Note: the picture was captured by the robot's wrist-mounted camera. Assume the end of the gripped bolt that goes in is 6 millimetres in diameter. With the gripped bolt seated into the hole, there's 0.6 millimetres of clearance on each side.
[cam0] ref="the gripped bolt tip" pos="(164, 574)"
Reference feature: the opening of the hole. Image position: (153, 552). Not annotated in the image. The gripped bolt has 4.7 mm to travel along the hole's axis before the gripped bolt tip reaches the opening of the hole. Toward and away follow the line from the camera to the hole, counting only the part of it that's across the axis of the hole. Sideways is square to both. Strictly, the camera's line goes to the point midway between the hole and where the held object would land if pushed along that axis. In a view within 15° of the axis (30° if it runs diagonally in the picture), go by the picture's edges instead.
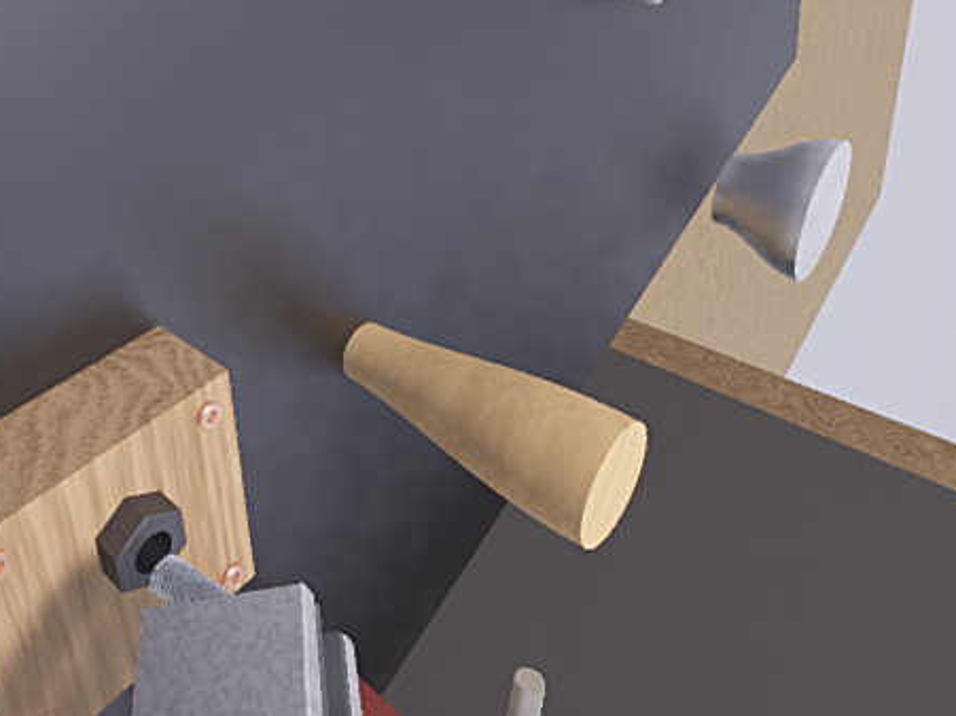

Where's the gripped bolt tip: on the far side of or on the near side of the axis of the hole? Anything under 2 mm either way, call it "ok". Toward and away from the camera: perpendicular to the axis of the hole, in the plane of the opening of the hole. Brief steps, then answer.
Tip at (164, 574), hole at (153, 552)
Gap along the axis ≈ 4.7 mm
Pushed straight in, it lands at (145, 555)
Its miss has a component of 4.4 px to the near side
Scale that way ≈ 3.9 px/mm
Offset = 4.4 / 3.9 = 1.1 mm
Final answer: ok
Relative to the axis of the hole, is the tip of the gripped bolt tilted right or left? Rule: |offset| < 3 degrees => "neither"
Left
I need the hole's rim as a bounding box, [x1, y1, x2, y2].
[134, 530, 172, 574]
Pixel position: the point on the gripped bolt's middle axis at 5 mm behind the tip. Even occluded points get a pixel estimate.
(187, 590)
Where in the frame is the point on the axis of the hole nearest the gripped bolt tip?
(172, 571)
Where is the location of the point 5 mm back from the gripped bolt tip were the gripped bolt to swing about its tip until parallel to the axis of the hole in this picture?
(185, 595)
